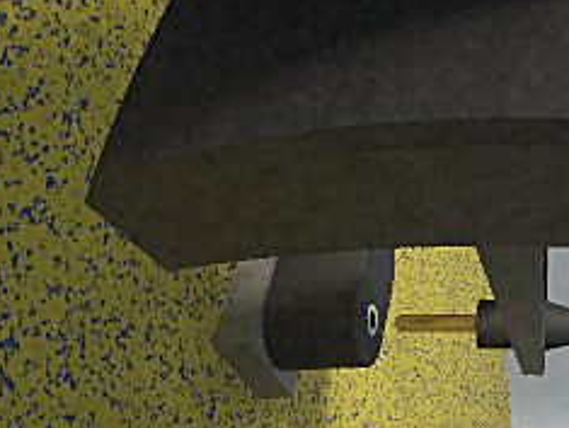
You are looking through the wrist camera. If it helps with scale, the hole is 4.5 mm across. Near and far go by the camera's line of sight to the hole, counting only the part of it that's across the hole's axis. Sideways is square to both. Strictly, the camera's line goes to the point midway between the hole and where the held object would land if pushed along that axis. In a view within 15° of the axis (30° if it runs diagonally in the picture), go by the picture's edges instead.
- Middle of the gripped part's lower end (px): (397, 323)
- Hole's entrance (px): (372, 319)
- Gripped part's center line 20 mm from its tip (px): (488, 324)
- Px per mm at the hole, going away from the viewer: 1.4
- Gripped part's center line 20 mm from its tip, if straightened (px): (488, 322)
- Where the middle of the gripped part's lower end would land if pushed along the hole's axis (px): (369, 324)
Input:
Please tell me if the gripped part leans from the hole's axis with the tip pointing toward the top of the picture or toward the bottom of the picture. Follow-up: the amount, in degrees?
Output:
1° up
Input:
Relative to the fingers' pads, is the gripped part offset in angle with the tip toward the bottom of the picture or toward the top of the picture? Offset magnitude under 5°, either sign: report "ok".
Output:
ok
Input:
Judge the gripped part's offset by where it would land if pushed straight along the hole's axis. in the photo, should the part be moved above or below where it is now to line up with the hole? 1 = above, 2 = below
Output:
1
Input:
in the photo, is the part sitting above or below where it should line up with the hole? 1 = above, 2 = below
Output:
2
